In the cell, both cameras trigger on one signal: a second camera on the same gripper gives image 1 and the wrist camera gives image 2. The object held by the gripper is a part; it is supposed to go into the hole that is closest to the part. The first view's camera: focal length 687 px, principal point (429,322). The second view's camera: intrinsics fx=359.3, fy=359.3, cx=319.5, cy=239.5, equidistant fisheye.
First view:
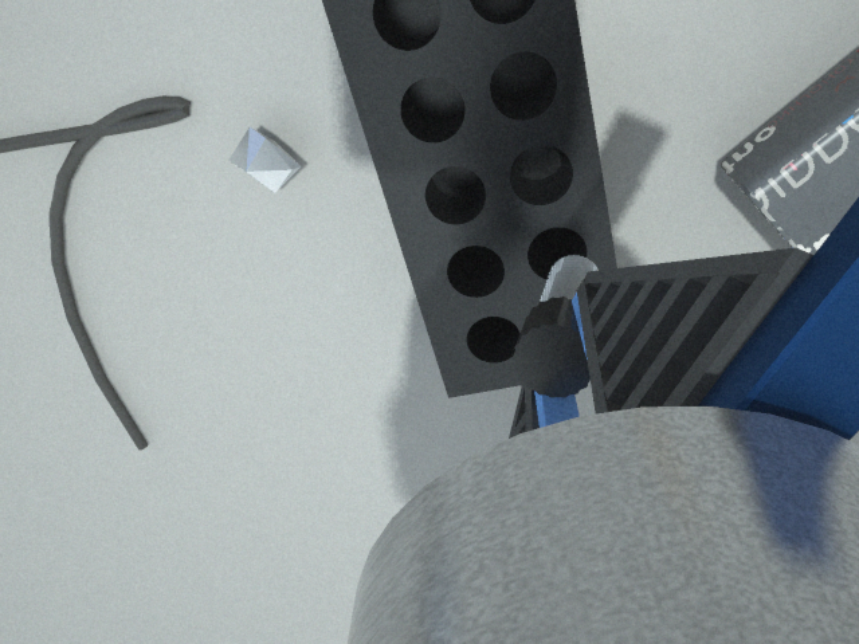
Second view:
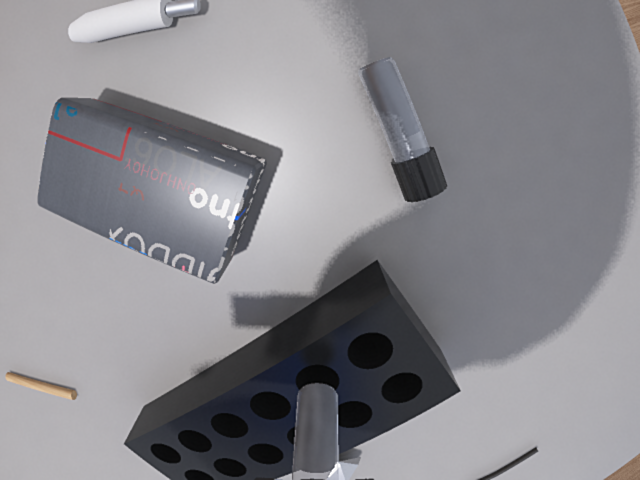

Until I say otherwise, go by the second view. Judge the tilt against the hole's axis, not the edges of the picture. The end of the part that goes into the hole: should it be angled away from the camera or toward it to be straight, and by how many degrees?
Away from the camera, 12°
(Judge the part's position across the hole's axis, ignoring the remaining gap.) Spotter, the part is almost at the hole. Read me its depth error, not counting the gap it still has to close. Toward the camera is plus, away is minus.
+3.6 mm
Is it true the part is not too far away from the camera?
Yes
